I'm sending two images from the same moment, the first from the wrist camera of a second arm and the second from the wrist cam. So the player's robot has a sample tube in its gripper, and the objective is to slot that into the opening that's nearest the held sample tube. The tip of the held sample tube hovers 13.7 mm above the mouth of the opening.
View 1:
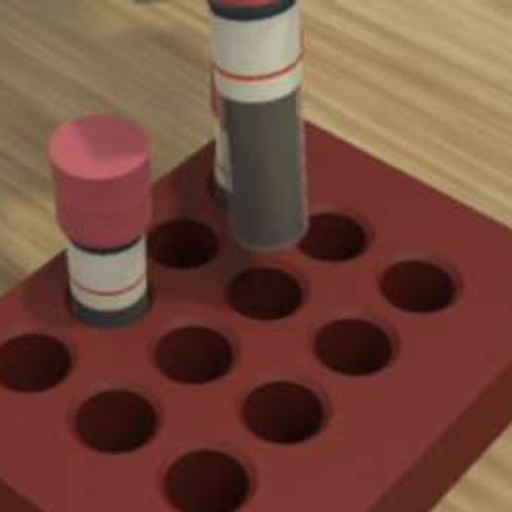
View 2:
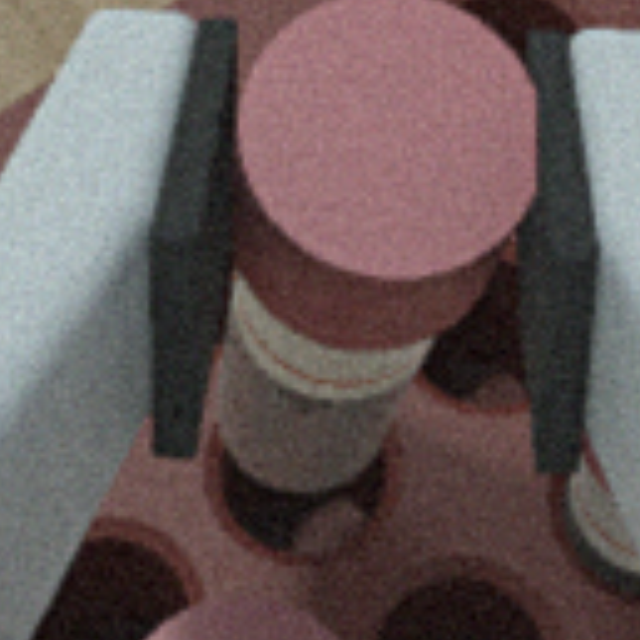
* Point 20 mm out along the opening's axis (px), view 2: (301, 376)
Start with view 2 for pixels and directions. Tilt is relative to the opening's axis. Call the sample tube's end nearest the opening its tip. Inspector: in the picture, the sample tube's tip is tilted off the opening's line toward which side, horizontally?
Left
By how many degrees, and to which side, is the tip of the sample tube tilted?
5° to the left
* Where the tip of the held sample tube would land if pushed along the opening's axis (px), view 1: (265, 288)
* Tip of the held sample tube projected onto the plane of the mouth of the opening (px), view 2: (303, 465)
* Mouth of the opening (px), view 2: (303, 465)
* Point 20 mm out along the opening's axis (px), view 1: (271, 205)
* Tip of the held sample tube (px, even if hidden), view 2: (301, 406)
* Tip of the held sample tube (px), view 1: (269, 232)
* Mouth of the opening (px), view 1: (265, 288)
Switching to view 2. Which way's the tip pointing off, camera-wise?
Away from the camera.
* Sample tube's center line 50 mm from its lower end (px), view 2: (370, 197)
